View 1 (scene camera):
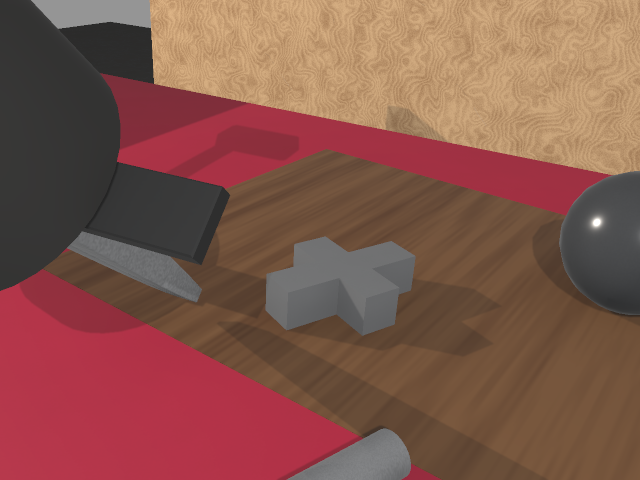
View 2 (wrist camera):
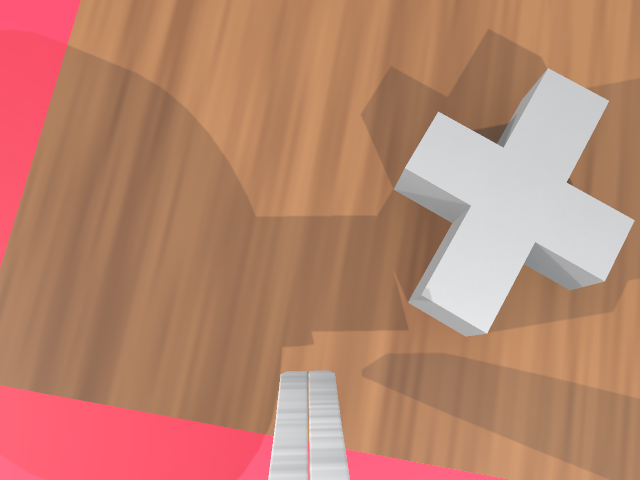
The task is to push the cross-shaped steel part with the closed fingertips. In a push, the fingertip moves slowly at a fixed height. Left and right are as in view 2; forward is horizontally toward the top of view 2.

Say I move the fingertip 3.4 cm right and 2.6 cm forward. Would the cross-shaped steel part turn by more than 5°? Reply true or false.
false

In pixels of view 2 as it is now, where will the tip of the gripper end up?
(437, 276)

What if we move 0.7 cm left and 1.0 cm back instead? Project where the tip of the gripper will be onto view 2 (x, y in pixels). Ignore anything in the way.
(280, 417)

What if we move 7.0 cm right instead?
(584, 376)

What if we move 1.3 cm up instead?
(307, 379)

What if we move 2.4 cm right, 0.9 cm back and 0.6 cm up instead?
(406, 418)
